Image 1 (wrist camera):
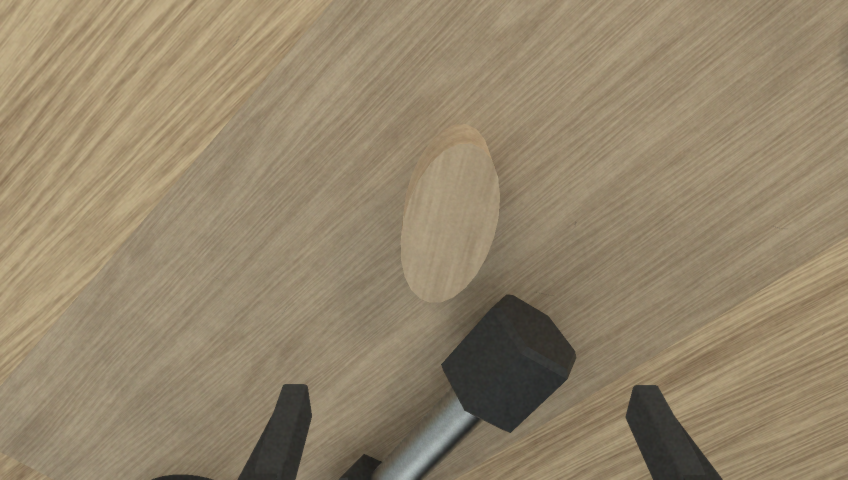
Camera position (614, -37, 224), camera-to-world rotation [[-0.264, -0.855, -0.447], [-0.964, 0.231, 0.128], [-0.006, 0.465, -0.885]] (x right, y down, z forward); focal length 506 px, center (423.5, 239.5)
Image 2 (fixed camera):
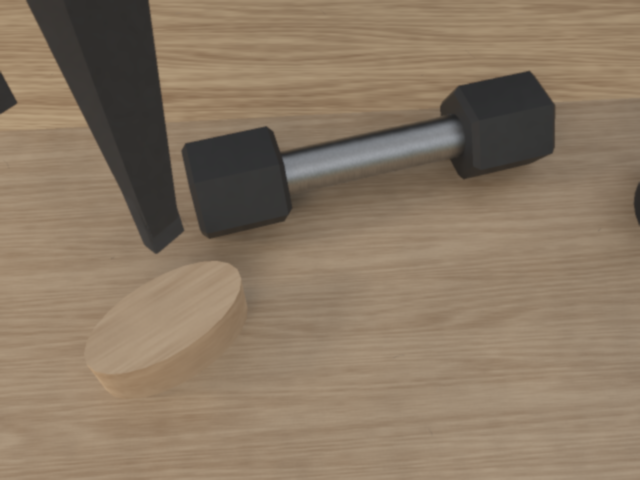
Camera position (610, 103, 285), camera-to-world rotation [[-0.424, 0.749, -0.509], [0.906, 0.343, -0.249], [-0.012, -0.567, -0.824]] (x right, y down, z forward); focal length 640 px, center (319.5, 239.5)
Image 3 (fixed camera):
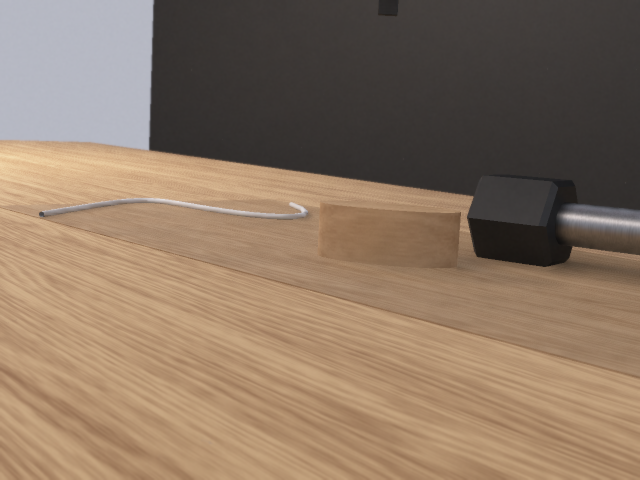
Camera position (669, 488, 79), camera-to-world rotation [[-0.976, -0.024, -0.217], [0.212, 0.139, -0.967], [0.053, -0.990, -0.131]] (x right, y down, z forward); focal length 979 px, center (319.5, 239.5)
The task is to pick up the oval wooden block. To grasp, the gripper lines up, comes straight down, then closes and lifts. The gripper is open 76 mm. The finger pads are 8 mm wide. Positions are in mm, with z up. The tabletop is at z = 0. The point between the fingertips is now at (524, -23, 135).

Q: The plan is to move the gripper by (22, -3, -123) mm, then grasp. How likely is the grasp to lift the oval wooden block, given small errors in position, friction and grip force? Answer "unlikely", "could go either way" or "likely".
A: could go either way
